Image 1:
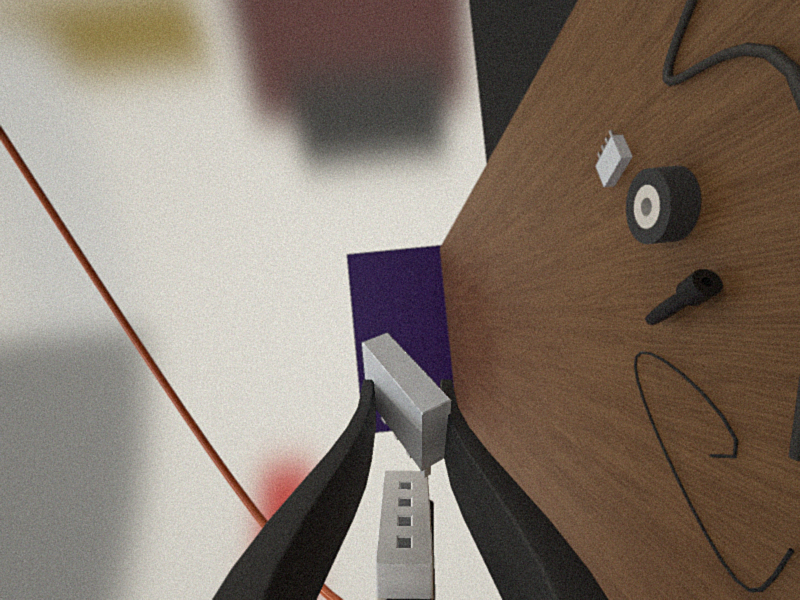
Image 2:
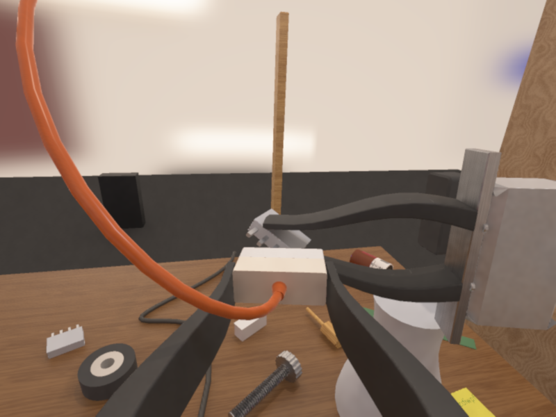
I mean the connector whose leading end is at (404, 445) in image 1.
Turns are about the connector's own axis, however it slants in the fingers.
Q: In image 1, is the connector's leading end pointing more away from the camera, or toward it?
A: Away

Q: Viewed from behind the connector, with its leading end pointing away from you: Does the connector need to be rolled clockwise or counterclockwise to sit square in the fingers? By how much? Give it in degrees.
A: Clockwise, 32°

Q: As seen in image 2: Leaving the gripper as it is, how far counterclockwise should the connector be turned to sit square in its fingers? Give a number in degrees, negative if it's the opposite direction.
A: 32

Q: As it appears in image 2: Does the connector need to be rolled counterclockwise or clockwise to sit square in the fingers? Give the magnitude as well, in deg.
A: Counterclockwise, 32°

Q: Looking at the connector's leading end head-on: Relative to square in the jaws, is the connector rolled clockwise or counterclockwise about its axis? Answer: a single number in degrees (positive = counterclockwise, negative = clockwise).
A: -32
